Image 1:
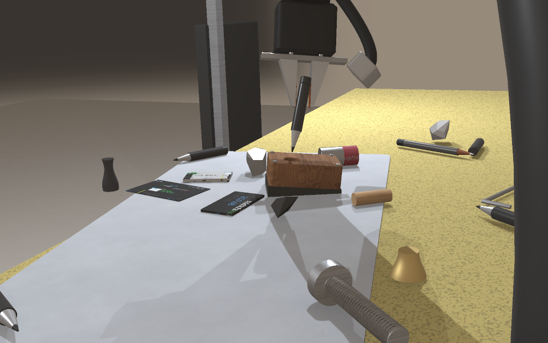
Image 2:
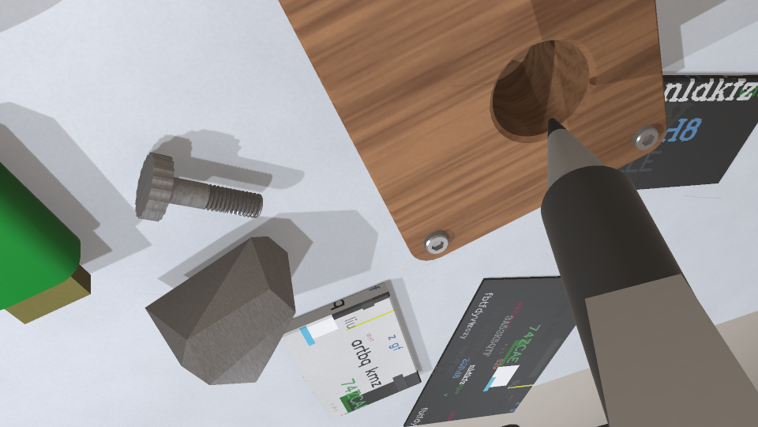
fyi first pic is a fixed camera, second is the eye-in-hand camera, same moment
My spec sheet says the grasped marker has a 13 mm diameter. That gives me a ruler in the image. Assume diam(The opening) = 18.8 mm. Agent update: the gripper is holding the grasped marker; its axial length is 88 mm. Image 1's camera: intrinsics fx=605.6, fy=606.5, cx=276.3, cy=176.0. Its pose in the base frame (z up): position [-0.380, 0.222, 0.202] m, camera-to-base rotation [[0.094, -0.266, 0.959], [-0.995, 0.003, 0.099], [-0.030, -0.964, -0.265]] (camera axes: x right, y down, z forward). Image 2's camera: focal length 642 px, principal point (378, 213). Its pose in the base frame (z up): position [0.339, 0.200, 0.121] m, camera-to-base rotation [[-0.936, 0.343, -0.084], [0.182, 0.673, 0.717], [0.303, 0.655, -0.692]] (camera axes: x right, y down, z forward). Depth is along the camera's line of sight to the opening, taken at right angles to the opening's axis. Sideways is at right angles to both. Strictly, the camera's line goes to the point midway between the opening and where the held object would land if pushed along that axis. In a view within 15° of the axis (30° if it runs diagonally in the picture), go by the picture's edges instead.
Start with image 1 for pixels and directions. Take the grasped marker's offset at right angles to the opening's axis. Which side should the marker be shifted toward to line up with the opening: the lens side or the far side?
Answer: the lens side
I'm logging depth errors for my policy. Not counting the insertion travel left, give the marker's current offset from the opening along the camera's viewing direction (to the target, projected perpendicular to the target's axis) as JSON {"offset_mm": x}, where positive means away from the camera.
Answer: {"offset_mm": 2.4}
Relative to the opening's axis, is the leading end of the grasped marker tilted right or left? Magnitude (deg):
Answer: left, 6 degrees
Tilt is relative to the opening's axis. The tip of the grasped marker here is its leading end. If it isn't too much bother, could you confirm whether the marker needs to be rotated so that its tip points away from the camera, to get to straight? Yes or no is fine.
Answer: Yes
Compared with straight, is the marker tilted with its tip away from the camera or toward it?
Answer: It's tilted with its tip toward the camera.
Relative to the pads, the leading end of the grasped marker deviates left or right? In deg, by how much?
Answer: left, 9 degrees
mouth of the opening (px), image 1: (292, 159)
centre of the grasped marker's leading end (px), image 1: (292, 152)
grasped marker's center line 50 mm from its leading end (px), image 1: (300, 109)
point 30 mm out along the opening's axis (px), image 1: (294, 133)
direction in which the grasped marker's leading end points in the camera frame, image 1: [-0.19, 0.98, 0.00]
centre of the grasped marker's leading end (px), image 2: (551, 121)
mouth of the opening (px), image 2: (543, 92)
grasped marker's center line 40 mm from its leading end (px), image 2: (620, 279)
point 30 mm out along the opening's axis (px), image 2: (640, 187)
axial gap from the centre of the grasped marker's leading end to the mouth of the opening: 7.7 mm
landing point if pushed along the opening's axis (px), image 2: (531, 100)
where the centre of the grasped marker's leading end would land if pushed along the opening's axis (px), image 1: (291, 158)
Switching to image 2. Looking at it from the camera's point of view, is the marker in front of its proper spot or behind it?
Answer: front
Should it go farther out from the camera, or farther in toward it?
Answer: Farther out from the camera, 0.7 mm.
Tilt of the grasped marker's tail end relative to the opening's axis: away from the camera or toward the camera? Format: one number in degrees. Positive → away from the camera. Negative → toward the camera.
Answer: -13
